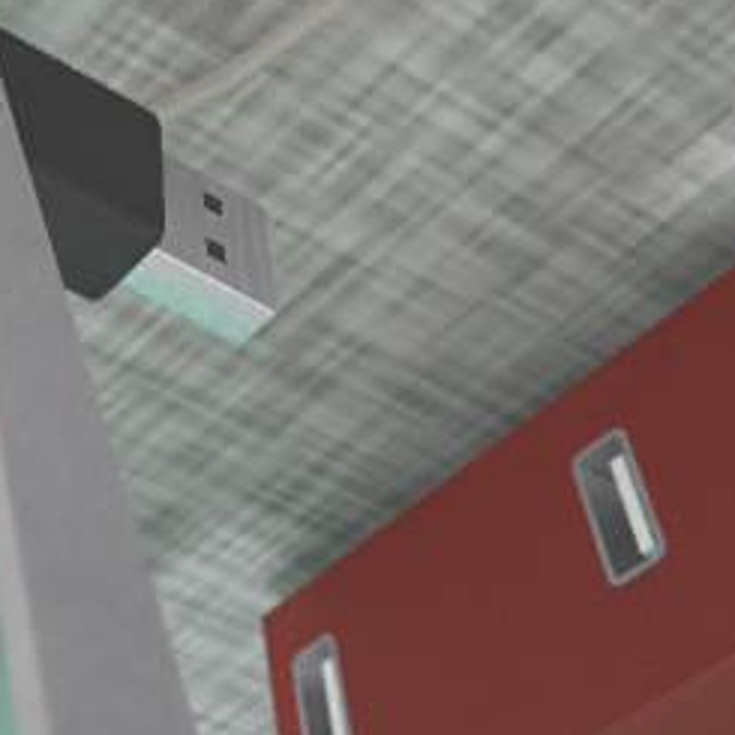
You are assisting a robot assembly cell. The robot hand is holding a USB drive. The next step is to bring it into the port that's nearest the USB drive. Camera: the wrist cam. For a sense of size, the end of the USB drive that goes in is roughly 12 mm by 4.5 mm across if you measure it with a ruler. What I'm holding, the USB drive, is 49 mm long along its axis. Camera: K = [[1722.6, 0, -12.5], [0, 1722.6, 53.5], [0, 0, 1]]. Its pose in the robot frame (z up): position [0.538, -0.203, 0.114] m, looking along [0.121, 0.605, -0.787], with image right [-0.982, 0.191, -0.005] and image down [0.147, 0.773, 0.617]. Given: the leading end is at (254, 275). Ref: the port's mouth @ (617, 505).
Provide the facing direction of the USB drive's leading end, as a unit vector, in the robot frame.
[-0.72, 0.69, 0.05]
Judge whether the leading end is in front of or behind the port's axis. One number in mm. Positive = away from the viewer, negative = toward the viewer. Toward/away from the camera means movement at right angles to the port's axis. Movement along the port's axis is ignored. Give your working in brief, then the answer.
Leading end at (254, 275), port at (617, 505)
Gap along the axis ≈ 42.9 mm
Pushed straight in, it lands at (632, 473)
Its miss has a component of 0.0 px toward the viewer
Scale that way ≈ 8.75 px/mm
Offset = 0.0 / 8.75 = 0.0 mm
So: 0.0
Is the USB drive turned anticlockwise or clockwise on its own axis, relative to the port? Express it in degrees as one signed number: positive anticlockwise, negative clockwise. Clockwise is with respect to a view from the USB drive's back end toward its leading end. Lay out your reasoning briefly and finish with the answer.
Across its leading end, its midline runs from (236, 291) to (272, 258)
Matched to the port, that would run from (236, 292) to (272, 258)
So it's rolled about 1° clockwise
So: -1
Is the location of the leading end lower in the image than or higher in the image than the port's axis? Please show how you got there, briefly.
Leading end at (254, 275), port at (617, 505)
Gap along the axis ≈ 42.9 mm
Pushed straight in, it lands at (632, 473)
Its miss has a component of 34.9 px toward the top of the picture
Scale that way ≈ 11.48 px/mm
Offset = 34.9 / 11.48 = 3.0 mm
So: higher
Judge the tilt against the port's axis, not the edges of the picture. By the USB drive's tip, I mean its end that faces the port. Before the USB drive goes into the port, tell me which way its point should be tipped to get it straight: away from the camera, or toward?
Away
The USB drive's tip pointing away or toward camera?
toward
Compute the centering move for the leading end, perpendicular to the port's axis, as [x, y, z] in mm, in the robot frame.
[1.8, 1.7, 1.8]
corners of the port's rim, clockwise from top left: (576, 462), (618, 432), (661, 551), (615, 580)
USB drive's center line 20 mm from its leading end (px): (44, 162)
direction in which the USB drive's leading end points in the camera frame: [0.84, 0.46, 0.29]
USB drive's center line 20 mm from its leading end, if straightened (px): (48, 167)
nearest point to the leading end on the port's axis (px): (236, 309)
